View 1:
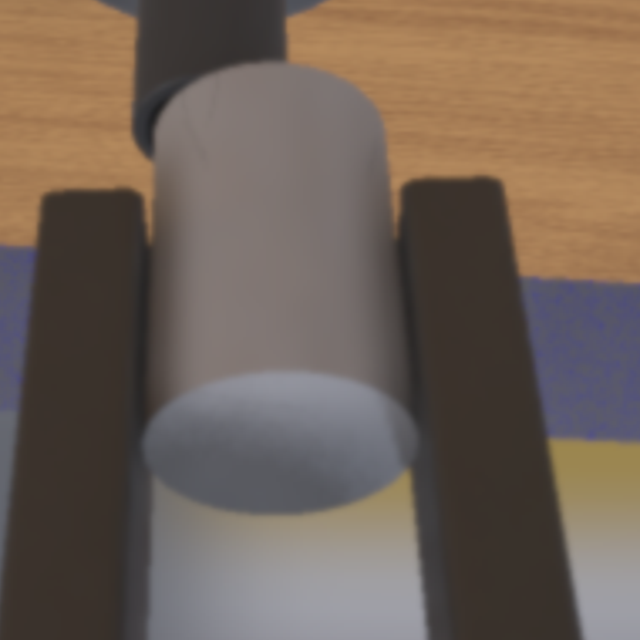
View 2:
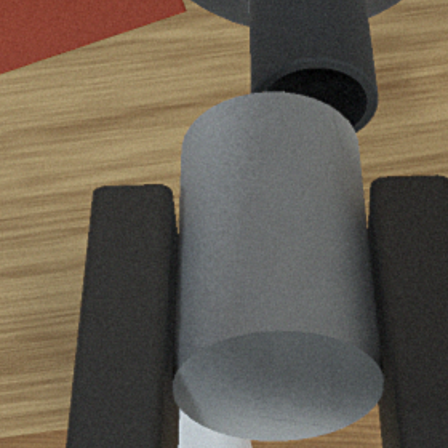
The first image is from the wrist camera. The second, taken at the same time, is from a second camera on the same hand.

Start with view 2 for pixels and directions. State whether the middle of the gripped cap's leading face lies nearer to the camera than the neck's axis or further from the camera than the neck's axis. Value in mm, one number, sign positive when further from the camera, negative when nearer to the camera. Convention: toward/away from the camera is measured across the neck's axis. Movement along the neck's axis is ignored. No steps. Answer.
3
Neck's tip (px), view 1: [211, 131]
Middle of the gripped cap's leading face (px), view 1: [270, 140]
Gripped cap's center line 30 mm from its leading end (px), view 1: [280, 440]
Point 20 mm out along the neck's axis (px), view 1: [210, 310]
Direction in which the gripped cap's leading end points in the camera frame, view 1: [-0.02, -0.69, 0.72]
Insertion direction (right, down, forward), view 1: [-0.02, -0.69, 0.72]
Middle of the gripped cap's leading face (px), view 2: [270, 151]
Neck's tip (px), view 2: [314, 104]
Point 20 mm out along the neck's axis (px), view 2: [325, 243]
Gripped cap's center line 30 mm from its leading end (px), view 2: [277, 382]
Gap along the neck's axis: 4 mm
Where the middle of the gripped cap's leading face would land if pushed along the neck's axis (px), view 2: [269, 124]
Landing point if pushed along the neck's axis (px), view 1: [268, 105]
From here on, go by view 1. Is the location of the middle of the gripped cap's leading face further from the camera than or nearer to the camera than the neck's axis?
Nearer
